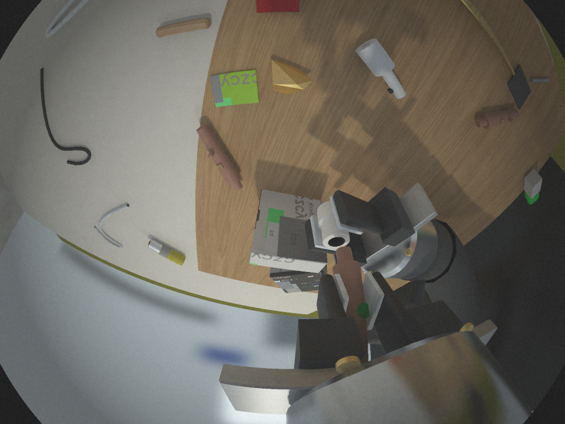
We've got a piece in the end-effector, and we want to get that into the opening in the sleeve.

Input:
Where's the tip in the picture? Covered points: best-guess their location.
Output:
(343, 250)

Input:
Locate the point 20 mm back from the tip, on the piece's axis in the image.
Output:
(349, 286)

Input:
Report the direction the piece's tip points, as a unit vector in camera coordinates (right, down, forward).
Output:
[0.02, -0.75, 0.66]

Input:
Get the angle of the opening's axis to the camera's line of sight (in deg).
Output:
57

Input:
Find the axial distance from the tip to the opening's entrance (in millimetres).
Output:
5.1

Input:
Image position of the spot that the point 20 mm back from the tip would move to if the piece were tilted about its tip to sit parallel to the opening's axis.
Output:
(348, 286)

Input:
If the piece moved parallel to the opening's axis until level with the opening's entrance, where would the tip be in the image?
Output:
(342, 241)

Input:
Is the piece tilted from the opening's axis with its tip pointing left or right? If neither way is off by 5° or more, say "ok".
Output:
ok

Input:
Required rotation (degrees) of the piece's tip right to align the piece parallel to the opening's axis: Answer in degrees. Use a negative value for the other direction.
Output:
1

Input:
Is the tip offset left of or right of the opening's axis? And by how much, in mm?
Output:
3.0 mm right

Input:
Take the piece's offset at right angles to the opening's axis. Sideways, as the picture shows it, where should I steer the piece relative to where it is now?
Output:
Further left

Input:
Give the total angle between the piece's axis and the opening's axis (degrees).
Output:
2

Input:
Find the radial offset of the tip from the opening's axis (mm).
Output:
3.1
